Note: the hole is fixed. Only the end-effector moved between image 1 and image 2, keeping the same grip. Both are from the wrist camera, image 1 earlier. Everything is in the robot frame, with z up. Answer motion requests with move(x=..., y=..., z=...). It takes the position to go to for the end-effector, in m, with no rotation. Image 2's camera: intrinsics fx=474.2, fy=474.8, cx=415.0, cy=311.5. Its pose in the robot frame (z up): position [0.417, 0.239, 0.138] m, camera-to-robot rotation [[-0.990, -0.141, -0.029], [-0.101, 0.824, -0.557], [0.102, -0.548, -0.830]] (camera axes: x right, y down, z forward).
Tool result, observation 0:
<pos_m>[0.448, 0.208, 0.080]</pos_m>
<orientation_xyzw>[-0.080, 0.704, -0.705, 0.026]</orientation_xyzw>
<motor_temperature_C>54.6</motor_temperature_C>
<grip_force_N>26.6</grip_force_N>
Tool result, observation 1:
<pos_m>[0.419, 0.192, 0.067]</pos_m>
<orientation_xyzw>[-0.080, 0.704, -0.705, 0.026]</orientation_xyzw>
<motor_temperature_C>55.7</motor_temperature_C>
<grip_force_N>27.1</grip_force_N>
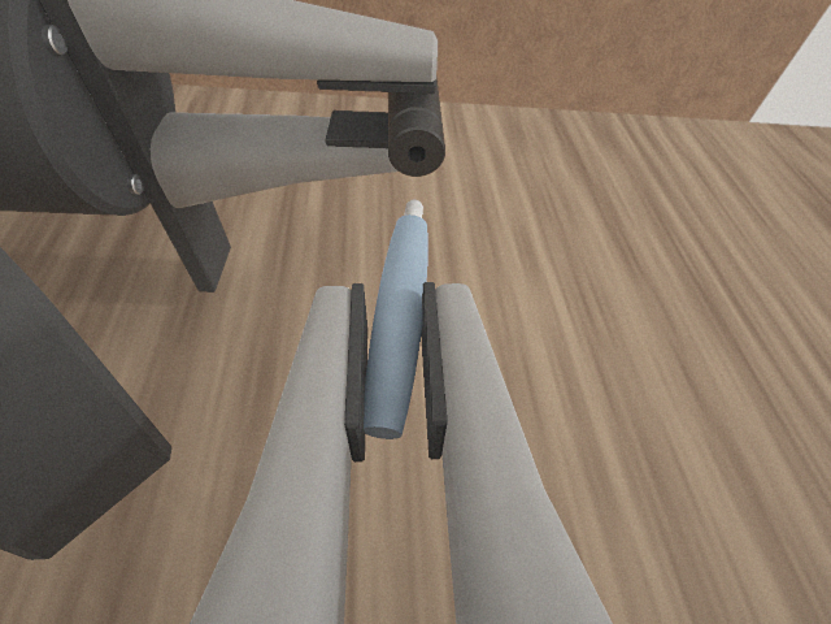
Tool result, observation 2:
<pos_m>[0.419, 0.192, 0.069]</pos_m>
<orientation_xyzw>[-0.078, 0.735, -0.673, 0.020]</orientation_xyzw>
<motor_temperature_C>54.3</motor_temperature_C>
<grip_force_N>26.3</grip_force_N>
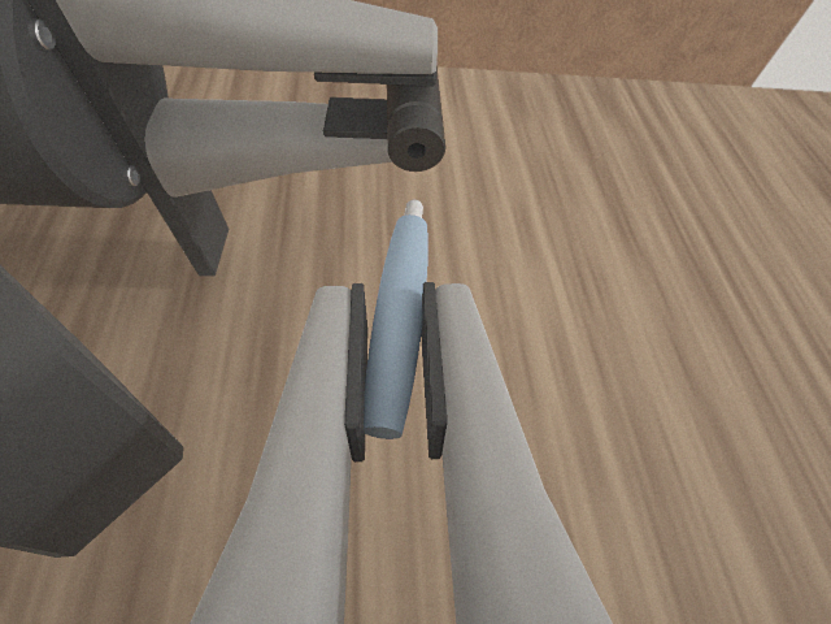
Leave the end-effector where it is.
move(x=0.419, y=0.192, z=0.069)
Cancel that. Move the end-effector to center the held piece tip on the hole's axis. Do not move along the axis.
move(x=0.418, y=0.192, z=0.072)
